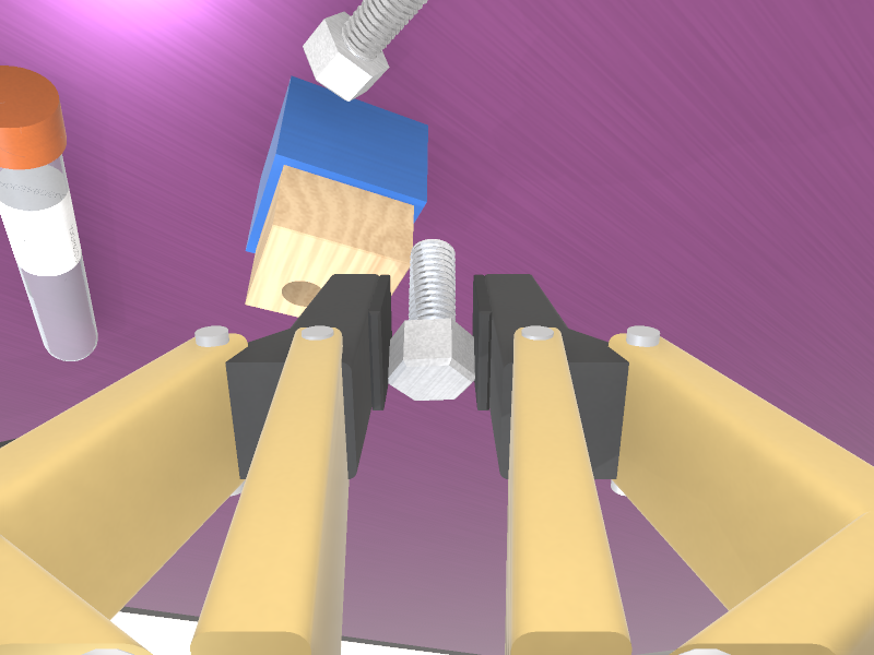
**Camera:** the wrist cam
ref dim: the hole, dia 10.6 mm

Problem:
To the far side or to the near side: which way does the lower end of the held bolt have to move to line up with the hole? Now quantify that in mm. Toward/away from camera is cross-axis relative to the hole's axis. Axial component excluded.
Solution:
Far side, 23 mm

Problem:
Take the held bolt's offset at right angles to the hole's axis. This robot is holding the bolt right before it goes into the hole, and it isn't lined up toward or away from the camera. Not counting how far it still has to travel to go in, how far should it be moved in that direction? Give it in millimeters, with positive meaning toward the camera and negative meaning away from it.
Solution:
-23 mm

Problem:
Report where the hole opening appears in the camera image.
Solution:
(303, 294)

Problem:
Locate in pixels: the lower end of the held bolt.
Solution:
(432, 252)

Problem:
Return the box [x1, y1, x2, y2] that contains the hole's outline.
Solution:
[281, 280, 325, 306]

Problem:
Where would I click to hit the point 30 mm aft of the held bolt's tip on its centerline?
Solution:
(431, 369)

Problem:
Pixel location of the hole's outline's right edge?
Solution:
(325, 296)

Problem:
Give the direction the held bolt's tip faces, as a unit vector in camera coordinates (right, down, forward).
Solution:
[0.00, -0.84, 0.55]

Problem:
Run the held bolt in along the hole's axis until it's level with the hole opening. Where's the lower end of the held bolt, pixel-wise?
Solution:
(432, 245)

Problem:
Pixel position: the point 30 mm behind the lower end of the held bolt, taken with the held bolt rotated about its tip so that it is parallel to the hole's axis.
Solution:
(431, 369)
